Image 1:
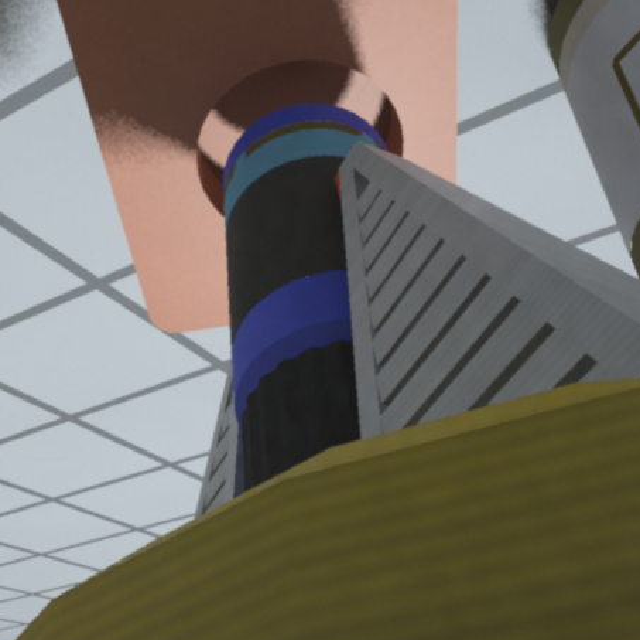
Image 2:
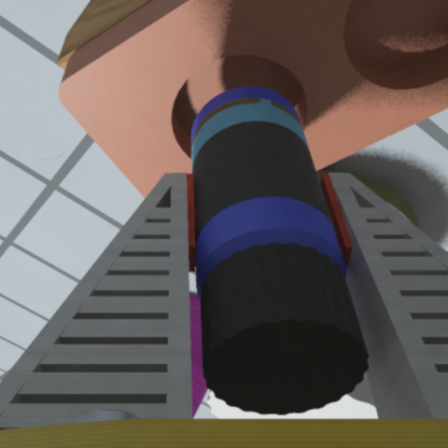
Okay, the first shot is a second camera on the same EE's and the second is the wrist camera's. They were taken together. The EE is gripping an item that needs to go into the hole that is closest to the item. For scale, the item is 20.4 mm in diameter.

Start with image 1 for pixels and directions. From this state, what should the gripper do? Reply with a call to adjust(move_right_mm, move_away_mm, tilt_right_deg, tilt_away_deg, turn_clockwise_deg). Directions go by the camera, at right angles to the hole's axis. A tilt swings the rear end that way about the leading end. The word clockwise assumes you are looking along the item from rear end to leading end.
adjust(-0.3, 0.6, 0, 0, 0)
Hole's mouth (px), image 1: (299, 157)
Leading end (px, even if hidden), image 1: (304, 170)
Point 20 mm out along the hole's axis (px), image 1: (316, 250)
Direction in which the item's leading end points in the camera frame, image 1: [0.00, -0.64, 0.77]
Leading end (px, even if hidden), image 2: (244, 129)
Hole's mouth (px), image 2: (239, 118)
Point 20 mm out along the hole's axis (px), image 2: (249, 180)
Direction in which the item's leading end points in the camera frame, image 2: [0.00, -0.64, 0.77]
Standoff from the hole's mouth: 4 mm
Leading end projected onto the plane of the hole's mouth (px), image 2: (242, 118)
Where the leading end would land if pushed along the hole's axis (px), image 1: (301, 153)
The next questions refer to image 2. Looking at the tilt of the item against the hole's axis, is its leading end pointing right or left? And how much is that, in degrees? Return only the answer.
Right, 0.4°
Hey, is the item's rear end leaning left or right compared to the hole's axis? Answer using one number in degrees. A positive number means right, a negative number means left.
-0.4
